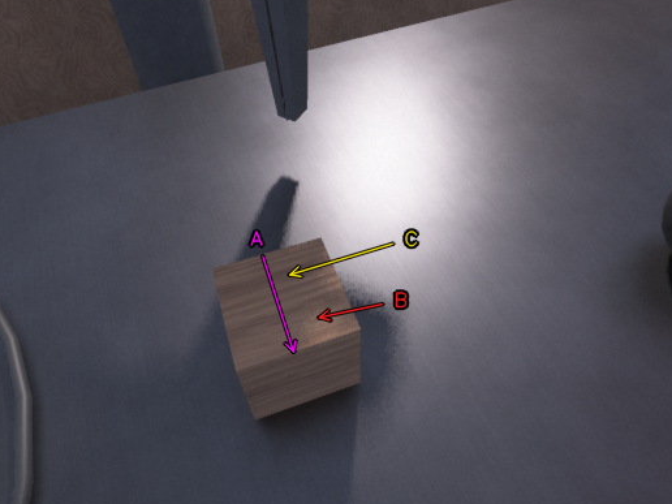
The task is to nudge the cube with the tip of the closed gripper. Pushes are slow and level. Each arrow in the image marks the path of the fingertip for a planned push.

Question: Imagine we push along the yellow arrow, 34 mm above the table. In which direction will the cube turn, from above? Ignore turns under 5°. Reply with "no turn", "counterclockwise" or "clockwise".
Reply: counterclockwise
